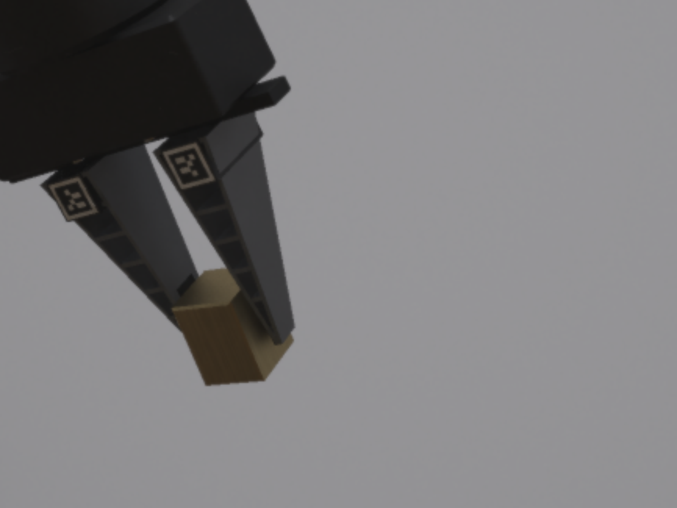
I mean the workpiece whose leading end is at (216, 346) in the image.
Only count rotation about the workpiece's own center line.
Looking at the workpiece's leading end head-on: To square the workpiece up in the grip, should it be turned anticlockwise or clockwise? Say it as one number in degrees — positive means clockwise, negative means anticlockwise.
-5
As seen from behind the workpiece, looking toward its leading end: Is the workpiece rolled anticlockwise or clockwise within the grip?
Anticlockwise
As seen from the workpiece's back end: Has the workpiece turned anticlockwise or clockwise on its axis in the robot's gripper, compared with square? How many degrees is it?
Anticlockwise, 5°
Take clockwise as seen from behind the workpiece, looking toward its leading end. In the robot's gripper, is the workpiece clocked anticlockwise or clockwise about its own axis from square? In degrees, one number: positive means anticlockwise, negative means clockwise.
5
